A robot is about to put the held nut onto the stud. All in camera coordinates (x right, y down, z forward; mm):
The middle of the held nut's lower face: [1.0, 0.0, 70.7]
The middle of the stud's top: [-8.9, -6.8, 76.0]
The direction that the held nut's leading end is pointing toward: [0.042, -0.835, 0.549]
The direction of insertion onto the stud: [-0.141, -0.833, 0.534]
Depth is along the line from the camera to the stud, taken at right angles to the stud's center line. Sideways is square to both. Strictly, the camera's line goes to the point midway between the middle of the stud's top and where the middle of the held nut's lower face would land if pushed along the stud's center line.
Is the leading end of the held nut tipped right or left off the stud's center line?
right
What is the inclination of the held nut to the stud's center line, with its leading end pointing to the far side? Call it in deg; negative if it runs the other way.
1
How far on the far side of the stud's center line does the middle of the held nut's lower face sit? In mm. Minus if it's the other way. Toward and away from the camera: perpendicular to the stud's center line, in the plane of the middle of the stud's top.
0
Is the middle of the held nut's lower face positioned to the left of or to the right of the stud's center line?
right
